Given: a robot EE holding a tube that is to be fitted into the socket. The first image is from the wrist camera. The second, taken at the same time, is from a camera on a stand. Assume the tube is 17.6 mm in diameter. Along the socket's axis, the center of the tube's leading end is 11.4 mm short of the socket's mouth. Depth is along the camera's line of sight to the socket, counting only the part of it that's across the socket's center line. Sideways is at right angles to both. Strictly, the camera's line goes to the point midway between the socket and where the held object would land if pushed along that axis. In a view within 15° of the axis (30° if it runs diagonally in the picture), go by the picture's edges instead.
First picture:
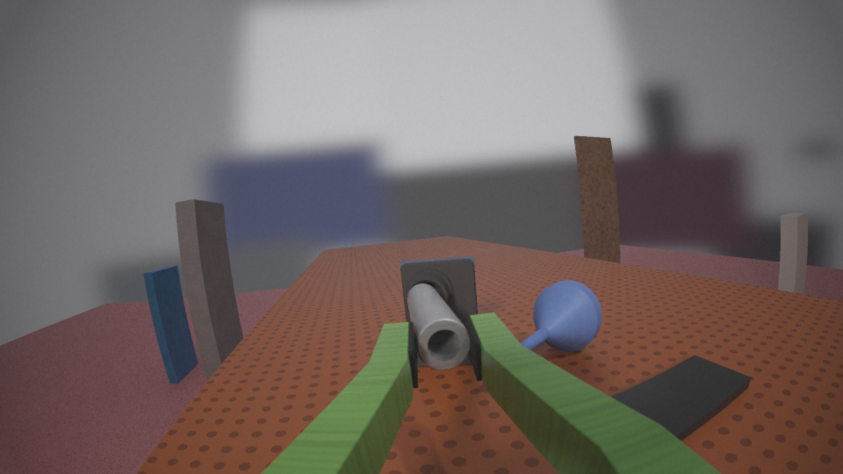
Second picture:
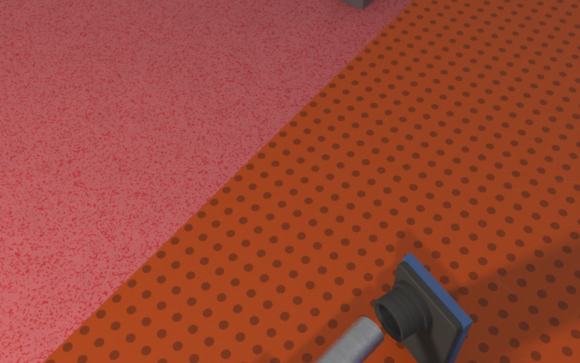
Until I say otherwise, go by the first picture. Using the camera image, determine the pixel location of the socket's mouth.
(426, 298)

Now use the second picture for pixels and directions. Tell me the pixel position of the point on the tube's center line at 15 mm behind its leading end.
(352, 347)

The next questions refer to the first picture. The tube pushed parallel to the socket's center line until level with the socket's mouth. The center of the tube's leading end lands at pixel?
(425, 294)

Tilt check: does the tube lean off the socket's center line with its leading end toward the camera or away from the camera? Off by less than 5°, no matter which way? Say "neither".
away

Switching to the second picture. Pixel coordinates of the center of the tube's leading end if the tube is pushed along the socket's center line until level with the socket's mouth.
(388, 318)

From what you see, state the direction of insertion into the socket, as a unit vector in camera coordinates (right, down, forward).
[0.84, -0.44, 0.31]

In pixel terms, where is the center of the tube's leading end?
(371, 329)

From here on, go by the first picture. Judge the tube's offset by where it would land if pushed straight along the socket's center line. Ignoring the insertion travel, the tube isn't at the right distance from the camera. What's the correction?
Move it farther from the camera.

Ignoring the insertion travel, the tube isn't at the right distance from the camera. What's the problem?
It's too close to the camera.

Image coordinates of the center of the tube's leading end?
(422, 298)

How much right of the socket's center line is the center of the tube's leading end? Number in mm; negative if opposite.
-1.6

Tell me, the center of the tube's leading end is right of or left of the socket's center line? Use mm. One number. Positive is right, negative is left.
-1.6

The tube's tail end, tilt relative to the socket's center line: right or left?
right

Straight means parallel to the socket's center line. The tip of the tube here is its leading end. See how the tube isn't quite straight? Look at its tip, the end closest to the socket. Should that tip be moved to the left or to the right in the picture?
Right

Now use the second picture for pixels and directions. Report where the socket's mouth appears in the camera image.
(387, 321)

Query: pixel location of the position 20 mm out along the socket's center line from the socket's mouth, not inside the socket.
(358, 340)

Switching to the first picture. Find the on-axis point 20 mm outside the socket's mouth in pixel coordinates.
(421, 307)

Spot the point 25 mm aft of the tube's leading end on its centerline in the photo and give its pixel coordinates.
(426, 307)

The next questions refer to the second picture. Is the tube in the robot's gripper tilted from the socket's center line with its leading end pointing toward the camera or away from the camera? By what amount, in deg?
away, 8°

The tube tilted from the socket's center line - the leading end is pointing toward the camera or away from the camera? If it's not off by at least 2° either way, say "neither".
away
